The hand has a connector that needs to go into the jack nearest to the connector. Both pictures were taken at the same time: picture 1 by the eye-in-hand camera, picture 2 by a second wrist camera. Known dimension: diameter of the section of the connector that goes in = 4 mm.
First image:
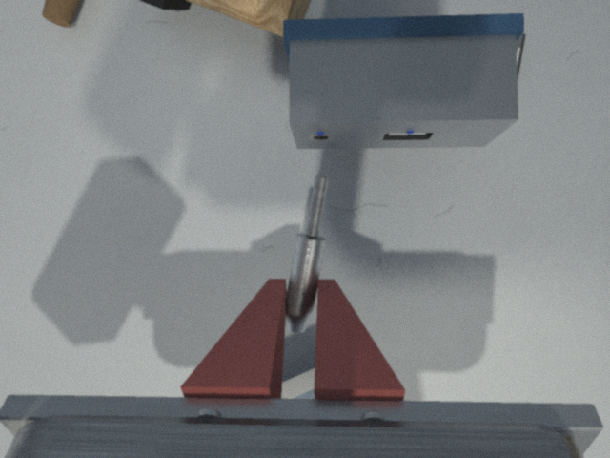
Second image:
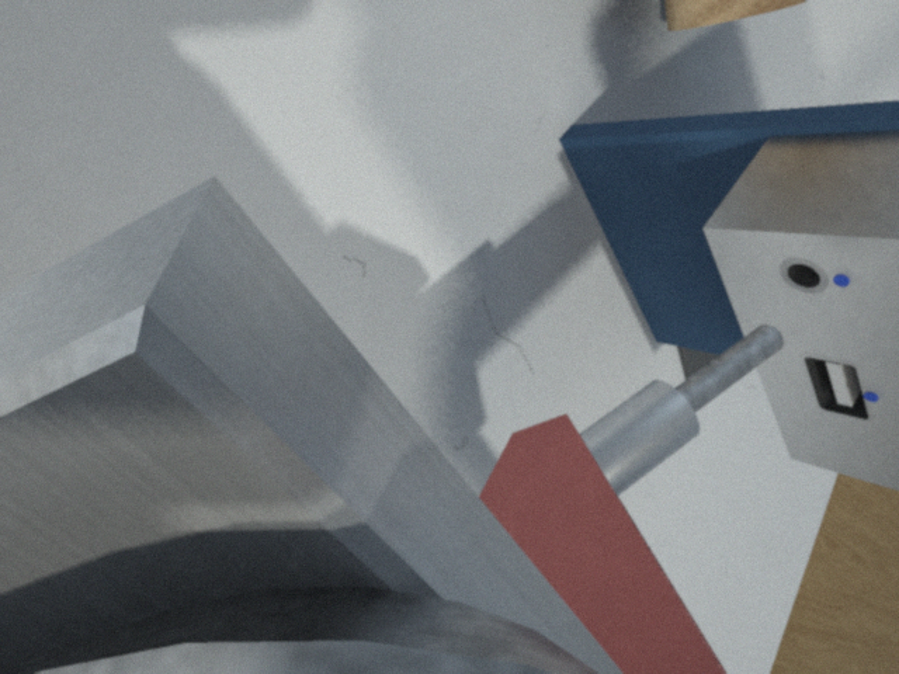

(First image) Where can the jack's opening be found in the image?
(320, 137)

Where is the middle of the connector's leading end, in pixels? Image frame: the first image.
(322, 174)

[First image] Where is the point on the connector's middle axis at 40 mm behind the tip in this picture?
(298, 309)

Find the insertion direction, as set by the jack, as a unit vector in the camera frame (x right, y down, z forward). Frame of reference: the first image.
[0.00, -1.00, 0.08]

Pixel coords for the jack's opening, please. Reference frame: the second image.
(803, 275)

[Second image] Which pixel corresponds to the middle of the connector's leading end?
(773, 334)

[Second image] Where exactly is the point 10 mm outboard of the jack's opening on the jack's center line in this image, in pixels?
(771, 327)

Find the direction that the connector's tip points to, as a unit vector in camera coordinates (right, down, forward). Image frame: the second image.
[0.82, -0.52, 0.25]

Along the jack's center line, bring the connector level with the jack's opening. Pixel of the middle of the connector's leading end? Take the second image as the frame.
(809, 278)

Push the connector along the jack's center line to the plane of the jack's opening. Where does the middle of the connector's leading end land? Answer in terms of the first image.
(322, 137)

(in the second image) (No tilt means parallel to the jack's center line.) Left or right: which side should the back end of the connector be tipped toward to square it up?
Right

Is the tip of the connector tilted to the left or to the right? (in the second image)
The tip is tilted to the right.

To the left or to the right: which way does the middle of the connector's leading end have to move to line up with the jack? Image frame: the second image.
left

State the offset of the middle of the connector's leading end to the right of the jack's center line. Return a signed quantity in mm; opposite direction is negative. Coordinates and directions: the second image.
1
